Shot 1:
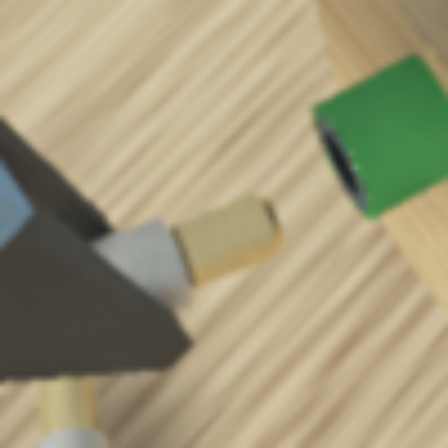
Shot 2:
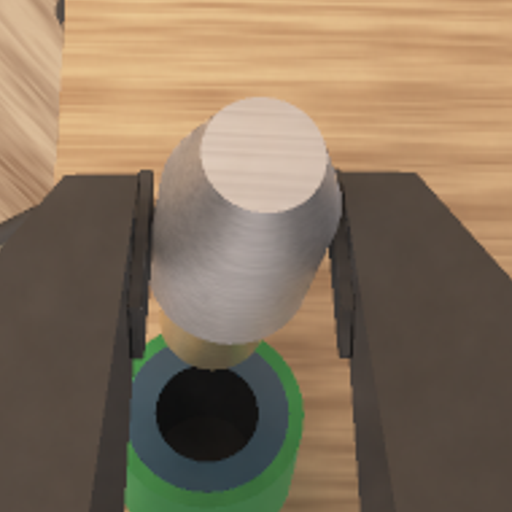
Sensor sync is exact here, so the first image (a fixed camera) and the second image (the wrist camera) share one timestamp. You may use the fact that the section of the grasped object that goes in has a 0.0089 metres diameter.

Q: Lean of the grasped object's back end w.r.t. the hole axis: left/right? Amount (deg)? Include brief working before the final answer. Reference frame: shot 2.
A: Leading end at x=210, y=323
30 mm back along its center line: x=255, y=181
If it were straight, that would be at x=219, y=149
The difference has a component of 37.6 px right
At about 14.99 px/mm, that's 37.6 / 14.99 = 2.5 mm
Its back end leans asin(2.5 / 30) = 5° that way, so its leading end points left
Answer: right, 5 degrees

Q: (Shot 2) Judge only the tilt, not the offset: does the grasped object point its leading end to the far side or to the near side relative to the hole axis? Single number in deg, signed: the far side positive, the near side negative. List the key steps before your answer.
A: If it were straight, the grasped object would be seen about 23° from end-on
It's seen about 19° from end-on
Its back end leans 23 - 19 = 4° to the near side, so its leading end points to the far side
Answer: +4

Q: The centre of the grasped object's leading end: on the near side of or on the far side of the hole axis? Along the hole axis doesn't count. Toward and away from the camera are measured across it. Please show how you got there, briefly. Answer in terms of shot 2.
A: Shot 2: leading end at x=210, y=323, hole at x=207, y=412
Shot 1: leading end at x=274, y=220, hole at x=341, y=163
Let g be the gap along the axis, d the offset away from shot 2's camera, and s the offset to the right in shot 2
s ≈ -0.1 mm
In shot 2 it looks 7.5 mm out along the axis: 0.33 g + 0.94 d = 7.5
In shot 1 it looks 11.1 mm out along the axis: 0.98 g + 0.15 d + 0.11 s = 11.1
Solving: g = 10.7 mm, d = 4.2 mm
Answer: far side
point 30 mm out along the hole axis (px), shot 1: x=136, y=274
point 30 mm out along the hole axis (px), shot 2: x=214, y=272
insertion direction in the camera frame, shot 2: [-0.02, 0.45, 0.89]
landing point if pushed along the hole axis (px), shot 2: x=208, y=369
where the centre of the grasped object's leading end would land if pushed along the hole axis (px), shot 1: x=345, y=181

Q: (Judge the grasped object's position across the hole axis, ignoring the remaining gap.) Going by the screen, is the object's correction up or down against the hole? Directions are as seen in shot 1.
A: The correction is up on the screen.

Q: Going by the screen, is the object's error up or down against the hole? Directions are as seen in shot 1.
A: The error is down on the screen.
